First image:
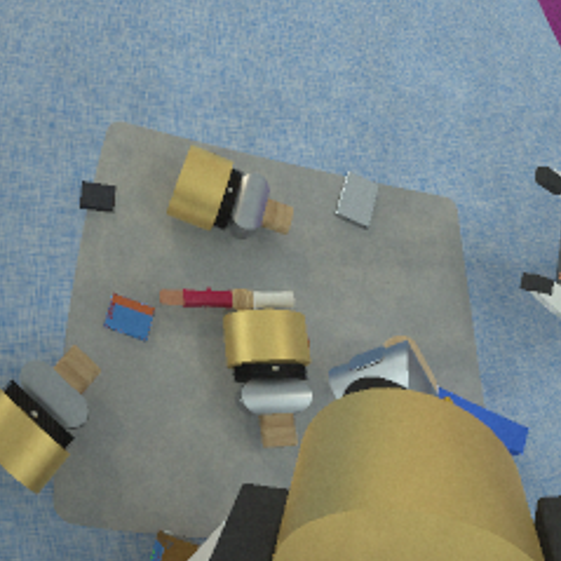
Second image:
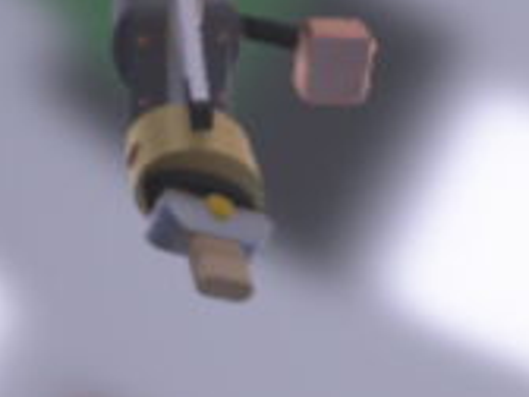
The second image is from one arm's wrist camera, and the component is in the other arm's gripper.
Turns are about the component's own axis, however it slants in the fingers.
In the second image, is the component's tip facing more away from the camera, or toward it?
Toward
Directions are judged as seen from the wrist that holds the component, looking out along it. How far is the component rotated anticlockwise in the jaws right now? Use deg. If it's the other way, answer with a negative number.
26.0
